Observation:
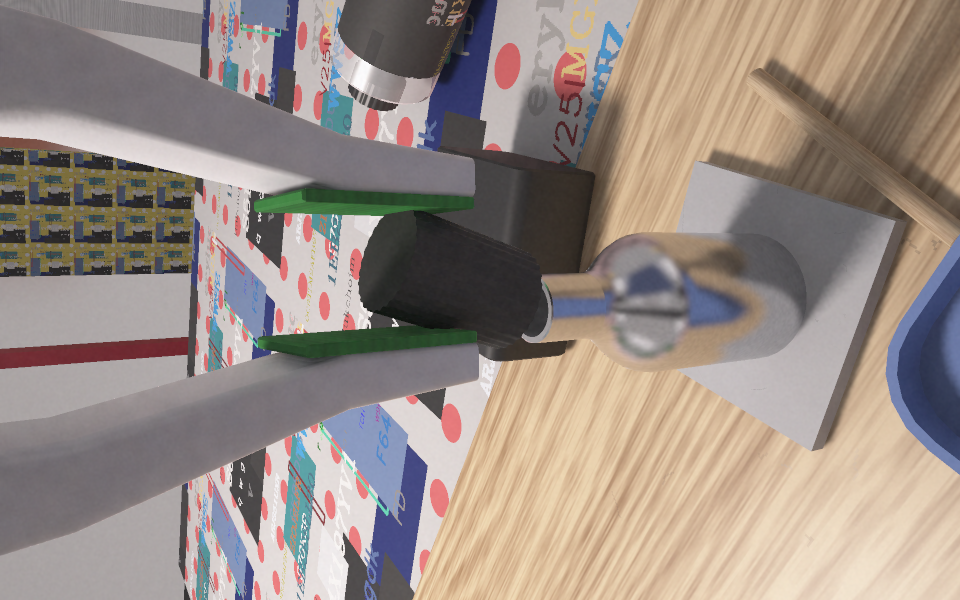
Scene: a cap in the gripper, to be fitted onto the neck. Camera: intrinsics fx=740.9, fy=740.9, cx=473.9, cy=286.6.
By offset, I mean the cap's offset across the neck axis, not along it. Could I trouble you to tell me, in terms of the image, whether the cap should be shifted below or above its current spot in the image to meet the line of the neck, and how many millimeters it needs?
Below, 2 mm

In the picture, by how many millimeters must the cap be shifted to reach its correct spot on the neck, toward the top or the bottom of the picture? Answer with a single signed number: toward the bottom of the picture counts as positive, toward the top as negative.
+2 mm

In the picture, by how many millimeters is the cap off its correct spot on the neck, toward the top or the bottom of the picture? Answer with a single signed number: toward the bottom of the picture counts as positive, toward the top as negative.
-2 mm

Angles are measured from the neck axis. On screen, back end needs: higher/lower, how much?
Lower, 17.7°

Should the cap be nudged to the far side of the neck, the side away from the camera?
Yes
